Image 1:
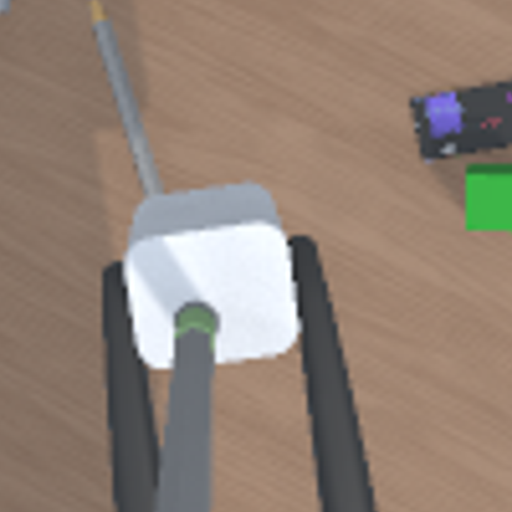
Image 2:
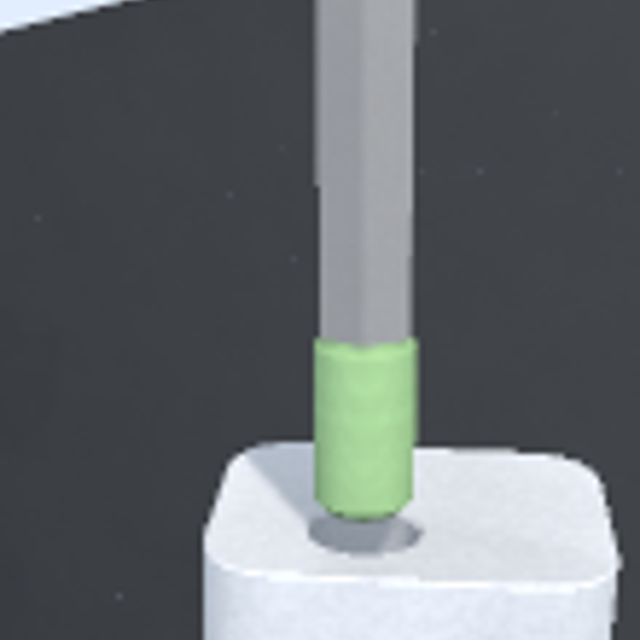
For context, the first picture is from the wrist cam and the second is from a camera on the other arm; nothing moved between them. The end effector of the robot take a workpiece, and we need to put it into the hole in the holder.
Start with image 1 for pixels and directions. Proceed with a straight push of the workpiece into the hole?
Yes. It's lined up and straight, so guide it straight in.

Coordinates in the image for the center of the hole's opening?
[196, 323]

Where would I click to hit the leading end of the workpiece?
[196, 325]

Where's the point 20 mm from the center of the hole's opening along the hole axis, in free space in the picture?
[196, 352]

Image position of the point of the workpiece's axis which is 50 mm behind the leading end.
[190, 410]

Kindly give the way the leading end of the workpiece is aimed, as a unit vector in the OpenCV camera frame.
[0.06, -0.32, 0.94]

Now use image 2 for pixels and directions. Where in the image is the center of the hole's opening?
[363, 529]

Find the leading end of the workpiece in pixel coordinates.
[363, 507]

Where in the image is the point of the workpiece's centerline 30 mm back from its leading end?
[366, 119]

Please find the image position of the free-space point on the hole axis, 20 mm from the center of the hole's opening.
[371, 279]

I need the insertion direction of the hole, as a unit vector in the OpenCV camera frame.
[-0.02, 0.94, 0.34]

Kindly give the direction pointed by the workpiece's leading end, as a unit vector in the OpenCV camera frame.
[0.00, 0.94, 0.34]

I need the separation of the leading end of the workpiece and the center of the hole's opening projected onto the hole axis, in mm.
1.8 mm

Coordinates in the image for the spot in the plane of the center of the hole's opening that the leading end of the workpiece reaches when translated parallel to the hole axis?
[362, 529]

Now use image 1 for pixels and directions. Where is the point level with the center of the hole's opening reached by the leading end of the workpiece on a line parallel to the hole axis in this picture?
[195, 323]
